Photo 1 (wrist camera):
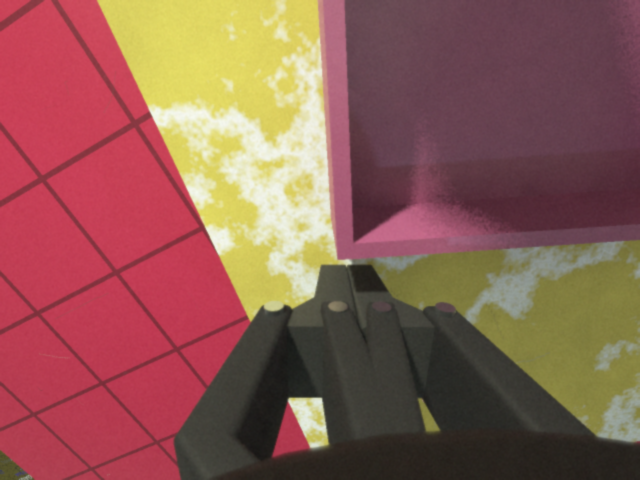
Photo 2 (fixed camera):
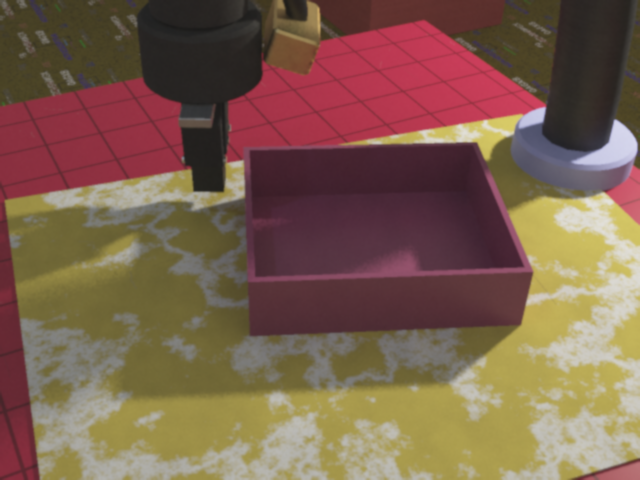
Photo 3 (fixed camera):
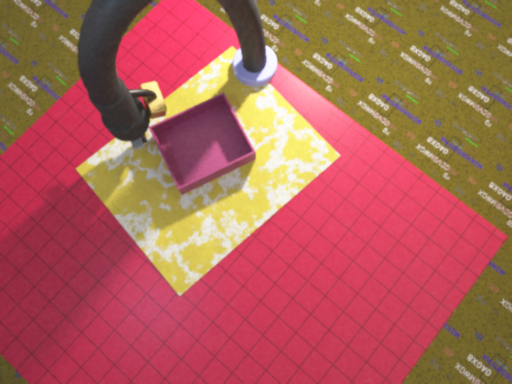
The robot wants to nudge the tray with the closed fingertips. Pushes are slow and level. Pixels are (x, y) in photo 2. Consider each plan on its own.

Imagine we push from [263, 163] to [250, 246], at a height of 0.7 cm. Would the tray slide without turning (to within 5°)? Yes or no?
No

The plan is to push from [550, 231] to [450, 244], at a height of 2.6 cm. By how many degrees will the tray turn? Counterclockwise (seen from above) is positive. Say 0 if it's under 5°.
-9

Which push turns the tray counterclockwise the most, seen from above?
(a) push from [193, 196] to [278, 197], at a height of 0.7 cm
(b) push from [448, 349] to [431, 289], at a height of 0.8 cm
(b)

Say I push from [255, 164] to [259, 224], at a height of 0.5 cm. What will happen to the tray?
It slides, and turns counterclockwise by about 25° (seen from above).
